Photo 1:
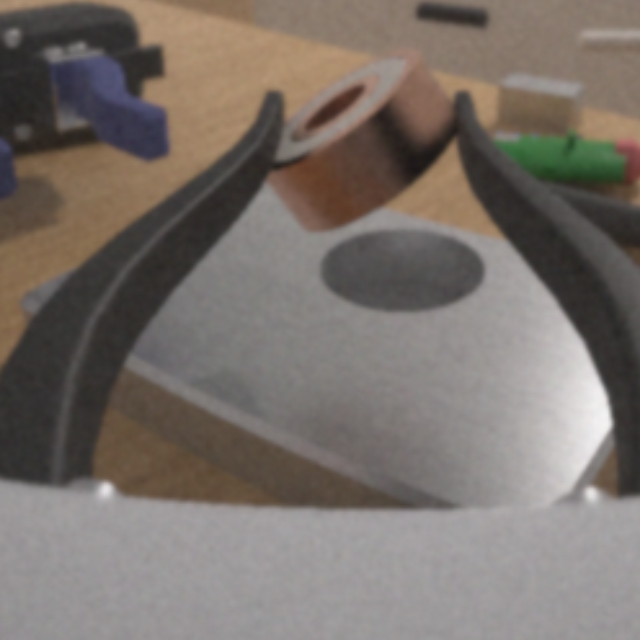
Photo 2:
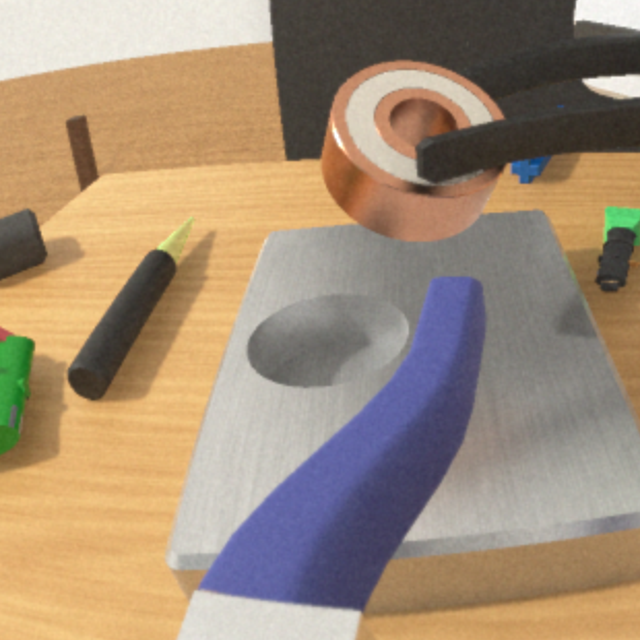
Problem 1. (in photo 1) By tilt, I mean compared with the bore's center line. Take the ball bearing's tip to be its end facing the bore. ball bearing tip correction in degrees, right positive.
-34
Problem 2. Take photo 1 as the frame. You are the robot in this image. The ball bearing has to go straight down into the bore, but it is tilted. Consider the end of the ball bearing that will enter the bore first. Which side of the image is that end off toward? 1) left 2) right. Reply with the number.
2
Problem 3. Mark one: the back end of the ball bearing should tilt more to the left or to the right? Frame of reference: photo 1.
right
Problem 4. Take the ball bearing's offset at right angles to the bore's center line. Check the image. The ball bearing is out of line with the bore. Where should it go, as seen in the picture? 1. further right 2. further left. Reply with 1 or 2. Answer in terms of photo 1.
1
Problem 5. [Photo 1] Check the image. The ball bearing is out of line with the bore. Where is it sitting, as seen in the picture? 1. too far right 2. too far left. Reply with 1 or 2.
2
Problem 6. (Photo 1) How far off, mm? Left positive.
5 mm
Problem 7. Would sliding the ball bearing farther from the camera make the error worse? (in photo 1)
No
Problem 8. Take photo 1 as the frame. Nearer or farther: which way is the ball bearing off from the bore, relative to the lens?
Nearer
